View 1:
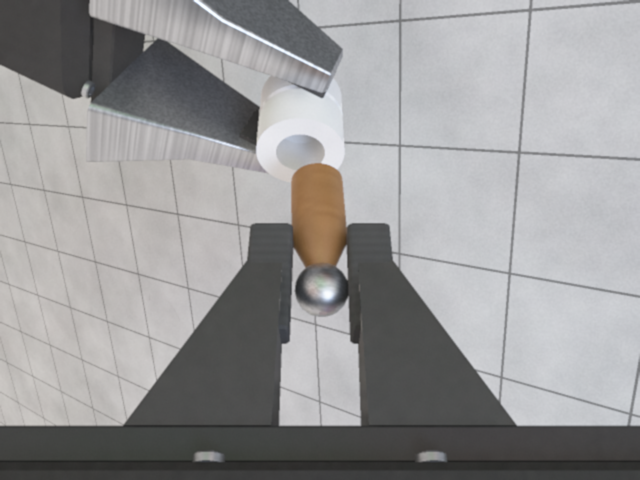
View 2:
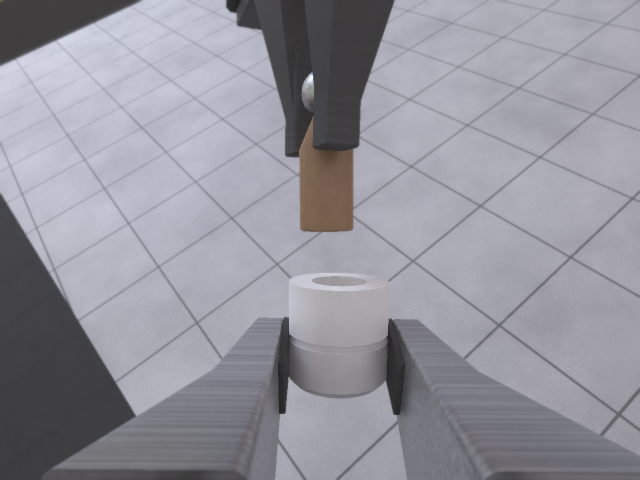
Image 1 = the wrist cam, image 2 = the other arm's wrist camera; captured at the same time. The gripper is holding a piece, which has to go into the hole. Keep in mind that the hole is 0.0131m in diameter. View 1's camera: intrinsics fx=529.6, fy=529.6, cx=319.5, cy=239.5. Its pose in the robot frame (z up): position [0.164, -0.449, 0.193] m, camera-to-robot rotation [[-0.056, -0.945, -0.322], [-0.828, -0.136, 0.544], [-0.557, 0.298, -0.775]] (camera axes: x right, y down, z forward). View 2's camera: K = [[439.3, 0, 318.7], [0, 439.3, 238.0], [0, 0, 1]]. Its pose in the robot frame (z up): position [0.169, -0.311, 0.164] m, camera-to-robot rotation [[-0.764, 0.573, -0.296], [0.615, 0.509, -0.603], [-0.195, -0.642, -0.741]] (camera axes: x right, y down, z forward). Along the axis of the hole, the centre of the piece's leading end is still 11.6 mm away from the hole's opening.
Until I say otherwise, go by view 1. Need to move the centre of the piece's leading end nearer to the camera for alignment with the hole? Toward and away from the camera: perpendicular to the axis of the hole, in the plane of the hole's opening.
No
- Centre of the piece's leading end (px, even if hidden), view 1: (316, 180)
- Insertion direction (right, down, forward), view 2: [-0.01, 1.00, 0.08]
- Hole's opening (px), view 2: (339, 280)
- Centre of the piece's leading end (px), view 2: (326, 230)
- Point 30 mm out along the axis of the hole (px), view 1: (299, 243)
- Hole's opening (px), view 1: (300, 153)
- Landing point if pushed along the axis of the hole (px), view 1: (316, 148)

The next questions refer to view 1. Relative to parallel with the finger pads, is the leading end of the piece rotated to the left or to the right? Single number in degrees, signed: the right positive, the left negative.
-2.1

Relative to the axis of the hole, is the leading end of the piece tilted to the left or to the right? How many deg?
1.4° left
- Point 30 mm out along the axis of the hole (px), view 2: (341, 151)
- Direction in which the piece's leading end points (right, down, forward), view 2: [0.01, 1.00, 0.07]
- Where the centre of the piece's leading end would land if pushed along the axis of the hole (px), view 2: (326, 278)
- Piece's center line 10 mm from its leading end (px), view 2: (326, 188)

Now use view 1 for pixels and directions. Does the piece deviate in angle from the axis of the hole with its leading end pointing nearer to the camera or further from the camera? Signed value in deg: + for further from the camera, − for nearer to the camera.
0.9
